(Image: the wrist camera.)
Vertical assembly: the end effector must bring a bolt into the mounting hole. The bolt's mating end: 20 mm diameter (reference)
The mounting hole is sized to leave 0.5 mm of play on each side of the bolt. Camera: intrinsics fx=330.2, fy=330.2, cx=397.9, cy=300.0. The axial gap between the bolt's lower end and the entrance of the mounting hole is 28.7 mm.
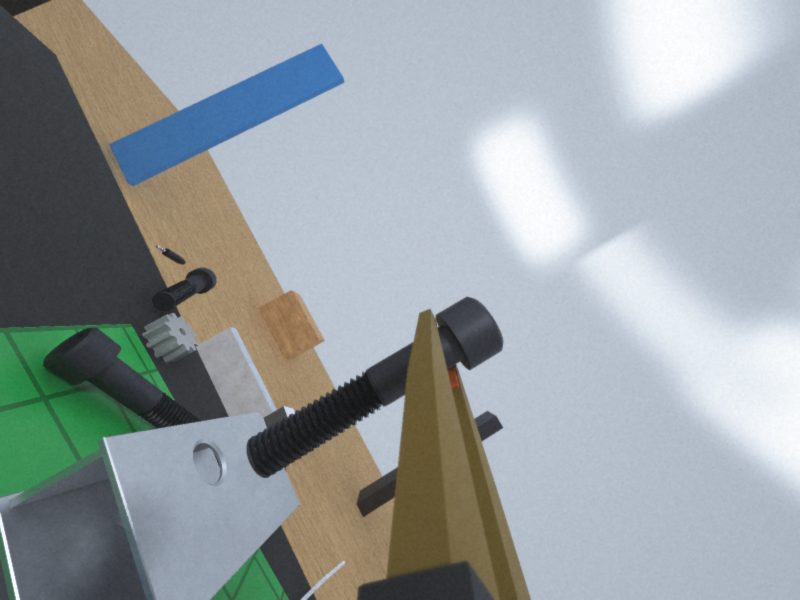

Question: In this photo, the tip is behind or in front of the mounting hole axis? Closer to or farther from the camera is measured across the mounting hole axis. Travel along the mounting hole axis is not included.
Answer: In front
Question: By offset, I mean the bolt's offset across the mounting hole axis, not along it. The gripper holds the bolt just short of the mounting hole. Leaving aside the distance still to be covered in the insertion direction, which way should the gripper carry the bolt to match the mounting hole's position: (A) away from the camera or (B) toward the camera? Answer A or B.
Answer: A
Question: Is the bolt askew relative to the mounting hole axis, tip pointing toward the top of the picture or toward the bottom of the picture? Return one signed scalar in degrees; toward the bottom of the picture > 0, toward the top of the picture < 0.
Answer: 0
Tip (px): [258, 457]
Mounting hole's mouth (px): [210, 461]
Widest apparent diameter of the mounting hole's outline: 43 px
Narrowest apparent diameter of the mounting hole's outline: 26 px
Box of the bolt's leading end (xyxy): [246, 439, 270, 477]
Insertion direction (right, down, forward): [-0.86, 0.49, -0.10]
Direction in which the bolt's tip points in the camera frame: [-0.86, 0.49, -0.10]
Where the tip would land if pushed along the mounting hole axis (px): [200, 492]
